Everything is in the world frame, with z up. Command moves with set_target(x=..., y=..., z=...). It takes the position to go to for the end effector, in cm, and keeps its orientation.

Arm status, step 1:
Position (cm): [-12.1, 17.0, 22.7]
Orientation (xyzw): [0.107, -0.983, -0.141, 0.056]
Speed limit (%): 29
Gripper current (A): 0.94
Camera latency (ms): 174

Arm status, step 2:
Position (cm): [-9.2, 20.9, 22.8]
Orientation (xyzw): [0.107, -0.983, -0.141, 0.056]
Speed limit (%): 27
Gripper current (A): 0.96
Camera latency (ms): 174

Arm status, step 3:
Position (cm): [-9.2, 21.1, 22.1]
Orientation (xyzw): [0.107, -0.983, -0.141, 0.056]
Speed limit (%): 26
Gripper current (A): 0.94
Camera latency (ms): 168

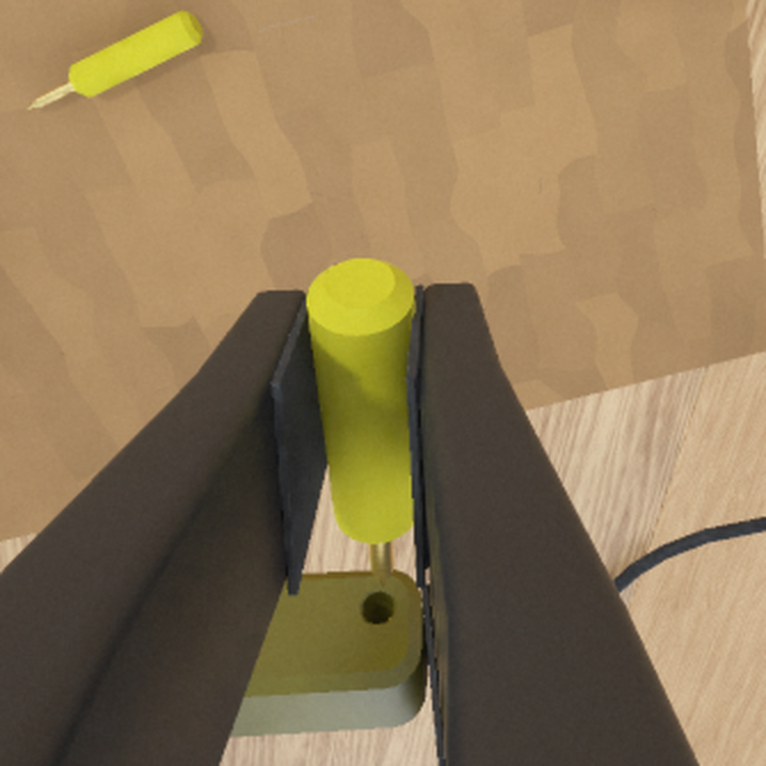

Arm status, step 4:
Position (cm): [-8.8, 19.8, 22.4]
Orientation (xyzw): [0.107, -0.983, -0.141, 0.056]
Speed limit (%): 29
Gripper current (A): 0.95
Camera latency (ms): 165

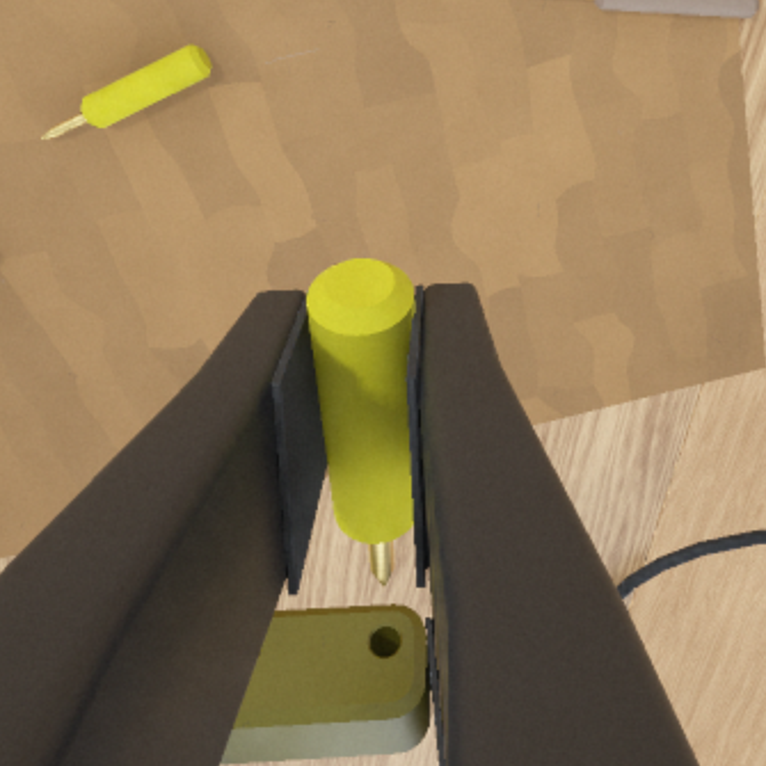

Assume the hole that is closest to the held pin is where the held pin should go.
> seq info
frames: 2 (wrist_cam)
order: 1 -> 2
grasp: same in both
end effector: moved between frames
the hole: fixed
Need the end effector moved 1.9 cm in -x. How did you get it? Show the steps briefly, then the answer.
Now at [-8.8, 19.8, 22.4]
Move by [-1.9, 0.0, 0.0]
x: -8.8 - 1.9 = -10.7
y: 19.8 + 0.0 = 19.8
z: 22.4 + 0.0 = 22.4
=> set_target(x=-10.7, y=19.8, z=22.4)
